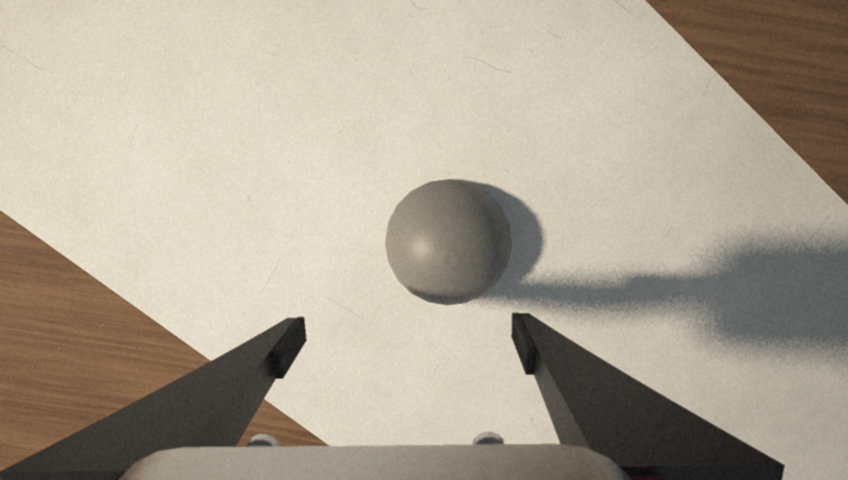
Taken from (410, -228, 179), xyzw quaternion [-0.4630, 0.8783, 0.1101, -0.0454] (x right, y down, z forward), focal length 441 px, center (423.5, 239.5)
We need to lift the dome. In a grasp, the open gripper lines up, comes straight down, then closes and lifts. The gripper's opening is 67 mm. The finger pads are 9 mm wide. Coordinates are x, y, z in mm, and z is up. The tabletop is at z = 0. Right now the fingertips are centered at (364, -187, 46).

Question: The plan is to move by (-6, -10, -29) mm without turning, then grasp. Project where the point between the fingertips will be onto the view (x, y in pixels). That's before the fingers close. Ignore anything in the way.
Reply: (440, 292)

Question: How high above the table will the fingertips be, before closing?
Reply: 16 mm

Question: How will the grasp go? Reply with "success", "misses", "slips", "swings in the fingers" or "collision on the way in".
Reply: slips
